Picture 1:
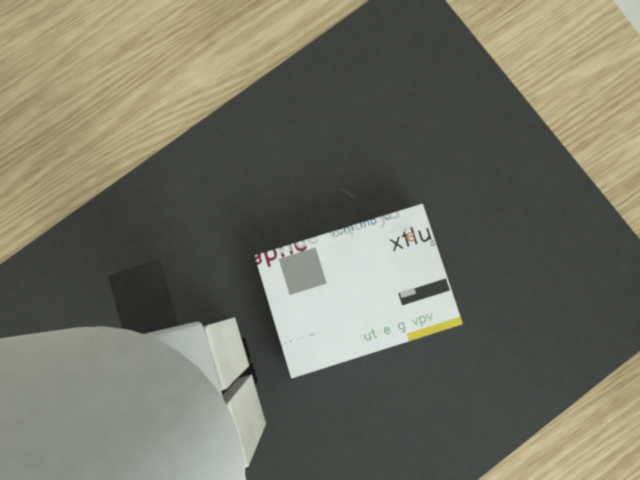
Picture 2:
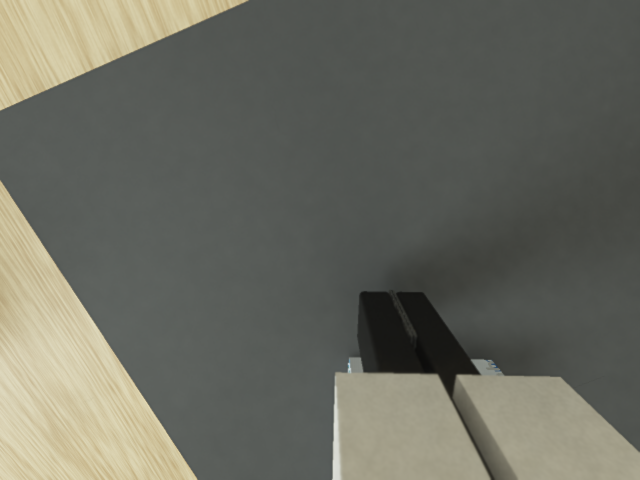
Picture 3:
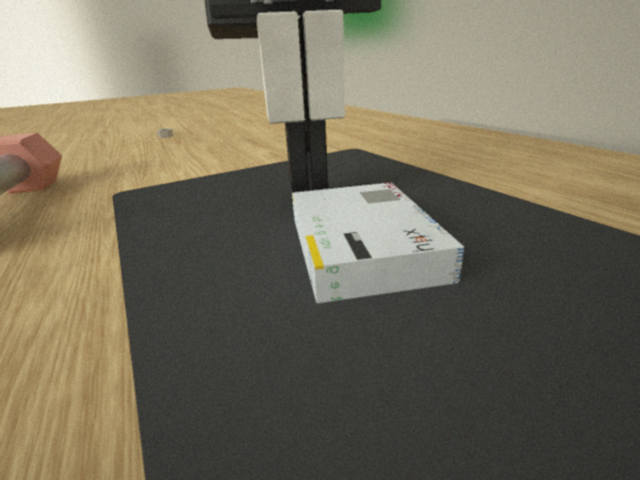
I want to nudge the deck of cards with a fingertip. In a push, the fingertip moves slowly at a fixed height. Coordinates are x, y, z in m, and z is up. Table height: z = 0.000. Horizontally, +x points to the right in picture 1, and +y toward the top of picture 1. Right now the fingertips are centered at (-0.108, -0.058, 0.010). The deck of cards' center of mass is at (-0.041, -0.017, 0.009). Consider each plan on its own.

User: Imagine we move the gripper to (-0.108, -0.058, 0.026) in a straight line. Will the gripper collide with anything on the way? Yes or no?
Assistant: No

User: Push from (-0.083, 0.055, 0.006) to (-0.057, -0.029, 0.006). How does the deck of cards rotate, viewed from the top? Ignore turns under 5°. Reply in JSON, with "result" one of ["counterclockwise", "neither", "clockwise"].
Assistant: {"result": "counterclockwise"}

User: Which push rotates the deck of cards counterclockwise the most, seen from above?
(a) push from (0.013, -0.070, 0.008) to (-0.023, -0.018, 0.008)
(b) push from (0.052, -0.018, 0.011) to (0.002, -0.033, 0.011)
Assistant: (a)

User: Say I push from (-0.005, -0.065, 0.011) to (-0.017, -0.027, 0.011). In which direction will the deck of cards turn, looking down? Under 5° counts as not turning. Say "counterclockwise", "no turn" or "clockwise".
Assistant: counterclockwise

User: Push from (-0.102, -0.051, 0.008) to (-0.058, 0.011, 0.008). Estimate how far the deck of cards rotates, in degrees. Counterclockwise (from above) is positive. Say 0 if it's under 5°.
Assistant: -27

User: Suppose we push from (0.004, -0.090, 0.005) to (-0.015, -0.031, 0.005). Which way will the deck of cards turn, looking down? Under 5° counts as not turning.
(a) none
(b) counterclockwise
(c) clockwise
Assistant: b

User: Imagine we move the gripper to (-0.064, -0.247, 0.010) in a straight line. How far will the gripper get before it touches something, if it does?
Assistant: All the way

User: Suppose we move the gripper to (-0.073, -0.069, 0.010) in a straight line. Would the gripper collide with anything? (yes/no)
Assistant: yes

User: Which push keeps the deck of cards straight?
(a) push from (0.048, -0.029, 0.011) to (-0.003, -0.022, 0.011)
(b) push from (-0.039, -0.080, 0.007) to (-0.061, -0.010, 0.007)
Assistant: (a)
